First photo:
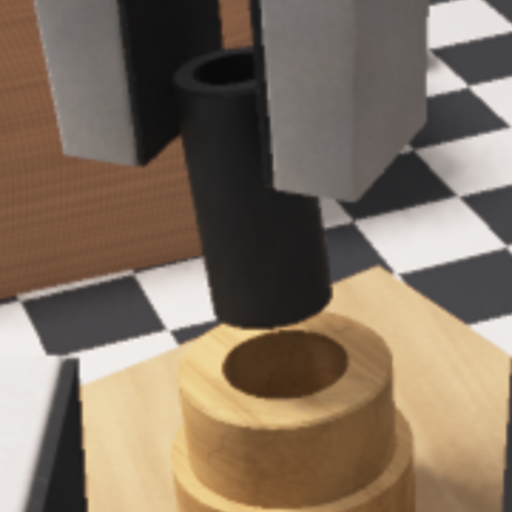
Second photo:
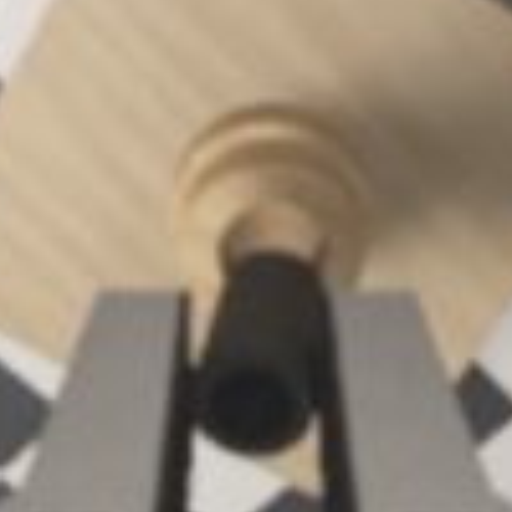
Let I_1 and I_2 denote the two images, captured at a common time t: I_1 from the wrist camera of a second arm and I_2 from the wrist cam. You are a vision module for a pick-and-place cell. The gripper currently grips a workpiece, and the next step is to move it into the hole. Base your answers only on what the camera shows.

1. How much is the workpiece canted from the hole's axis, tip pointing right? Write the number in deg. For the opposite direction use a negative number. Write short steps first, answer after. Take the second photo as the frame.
Tip at x=273, y=299
20 mm back along its center line: x=258, y=373
If it were straight, that would be at x=275, y=379
The difference has a component of 17.5 px left
At about 9.19 px/mm, that's 17.5 / 9.19 = 1.9 mm
Its back end leans asin(1.9 / 20) = 5° that way, so its tip points right
=> 5

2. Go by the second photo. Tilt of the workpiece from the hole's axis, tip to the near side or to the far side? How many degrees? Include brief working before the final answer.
If it were straight, the workpiece would be seen about 26° from end-on
It's seen about 24° from end-on
Its back end leans 26 - 24 = 2° to the near side, so its tip points to the far side
=> far side, 2°

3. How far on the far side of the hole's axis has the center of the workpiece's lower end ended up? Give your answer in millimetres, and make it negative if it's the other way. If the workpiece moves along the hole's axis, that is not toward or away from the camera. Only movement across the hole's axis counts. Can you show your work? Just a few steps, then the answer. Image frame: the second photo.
The second photo: tip at x=273, y=299, hole at x=272, y=254
The first photo: tip at x=272, y=300, hole at x=285, y=363
Let g be the gap along the axis, d the offset away from the second photo's camera, and s the offset to the right in the second photo
s ≈ 0.0 mm
In the second photo it looks 5.5 mm out along the axis: 0.4 g + 0.92 d = 5.5
In the first photo it looks 7.1 mm out along the axis: 0.84 g - 0.49 d - 0.24 s = 7.1
Solving: g = 9.5 mm, d = 1.8 mm
=> 1.8
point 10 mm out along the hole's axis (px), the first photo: x=278, y=288
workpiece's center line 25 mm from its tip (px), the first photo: x=237, y=88
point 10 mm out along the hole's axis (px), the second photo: x=273, y=287
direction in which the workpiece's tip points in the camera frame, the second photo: [0.10, -0.45, 0.89]
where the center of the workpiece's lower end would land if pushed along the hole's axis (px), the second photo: x=272, y=267
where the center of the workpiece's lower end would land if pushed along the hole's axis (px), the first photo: x=278, y=372

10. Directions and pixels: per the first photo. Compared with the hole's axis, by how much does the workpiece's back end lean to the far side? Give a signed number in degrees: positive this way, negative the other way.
4
